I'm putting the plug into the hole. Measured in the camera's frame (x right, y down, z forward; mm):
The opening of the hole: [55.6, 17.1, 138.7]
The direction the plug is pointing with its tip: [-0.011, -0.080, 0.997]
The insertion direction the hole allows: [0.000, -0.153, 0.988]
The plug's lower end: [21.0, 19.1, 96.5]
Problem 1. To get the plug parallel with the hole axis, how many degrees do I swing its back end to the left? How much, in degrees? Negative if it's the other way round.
1

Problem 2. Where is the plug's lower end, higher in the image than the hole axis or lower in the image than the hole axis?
Higher

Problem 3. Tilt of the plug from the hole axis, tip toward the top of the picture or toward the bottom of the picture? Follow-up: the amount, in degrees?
Down, 4°

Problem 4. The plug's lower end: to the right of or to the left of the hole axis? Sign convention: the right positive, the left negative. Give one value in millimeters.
-34.6
